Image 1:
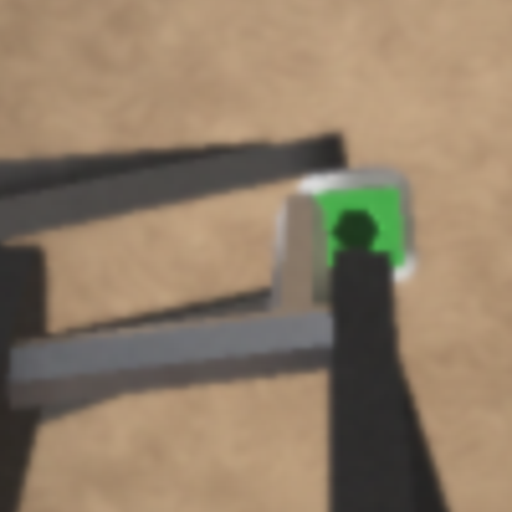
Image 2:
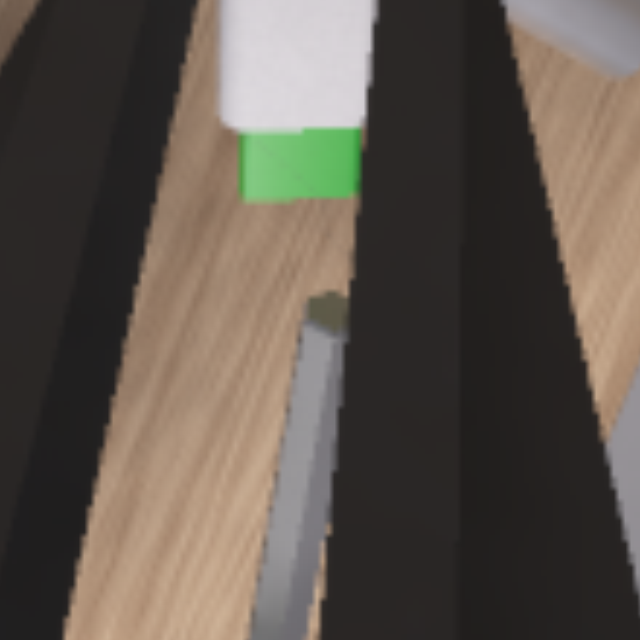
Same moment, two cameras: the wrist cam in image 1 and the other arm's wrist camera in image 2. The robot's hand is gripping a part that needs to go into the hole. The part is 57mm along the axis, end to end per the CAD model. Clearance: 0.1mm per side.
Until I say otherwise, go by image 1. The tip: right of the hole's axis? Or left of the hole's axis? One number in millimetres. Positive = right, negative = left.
-5.3

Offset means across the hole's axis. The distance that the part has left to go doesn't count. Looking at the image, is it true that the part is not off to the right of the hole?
Yes

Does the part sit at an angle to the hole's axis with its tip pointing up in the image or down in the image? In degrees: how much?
up, 7°

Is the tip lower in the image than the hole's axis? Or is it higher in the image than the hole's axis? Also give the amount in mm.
higher, 2.0 mm
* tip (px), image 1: [301, 213]
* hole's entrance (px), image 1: [357, 231]
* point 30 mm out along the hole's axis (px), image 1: [360, 248]
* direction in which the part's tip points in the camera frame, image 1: [-0.03, 0.03, 1.00]
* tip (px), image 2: [333, 310]
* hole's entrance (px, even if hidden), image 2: [297, 157]
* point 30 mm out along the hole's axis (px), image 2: [285, 520]
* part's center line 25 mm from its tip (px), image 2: [280, 611]
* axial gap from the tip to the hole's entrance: 8.1 mm
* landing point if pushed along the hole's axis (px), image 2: [337, 205]
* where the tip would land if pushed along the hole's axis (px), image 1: [302, 209]
